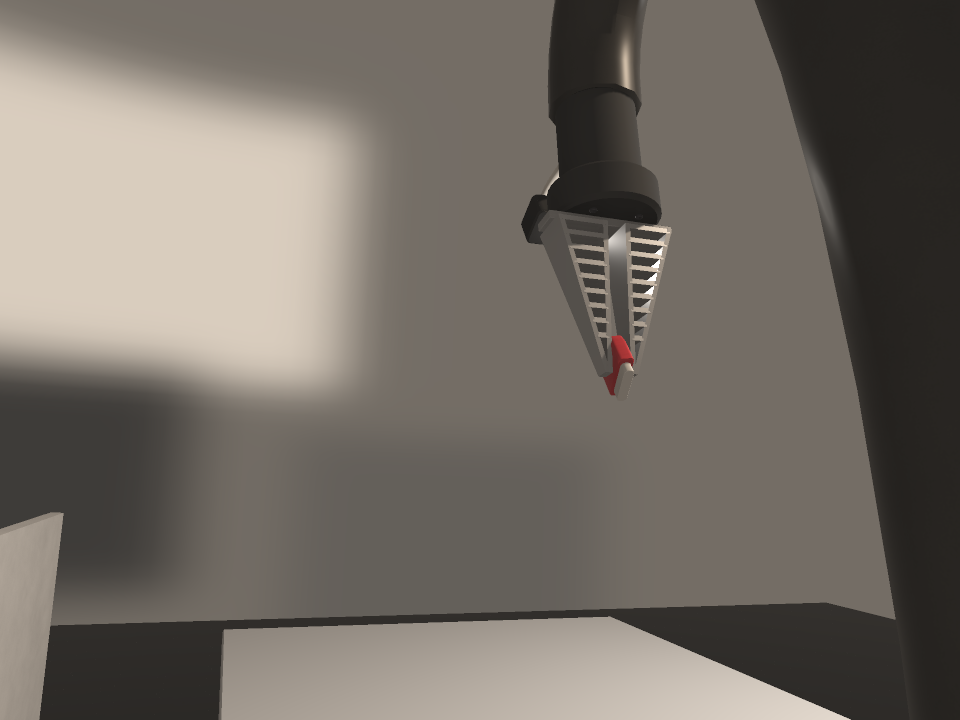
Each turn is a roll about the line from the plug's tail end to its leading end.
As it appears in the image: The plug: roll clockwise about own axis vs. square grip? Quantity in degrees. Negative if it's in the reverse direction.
-11
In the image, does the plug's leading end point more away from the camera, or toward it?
Toward
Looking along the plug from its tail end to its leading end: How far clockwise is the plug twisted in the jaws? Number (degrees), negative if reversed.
+11
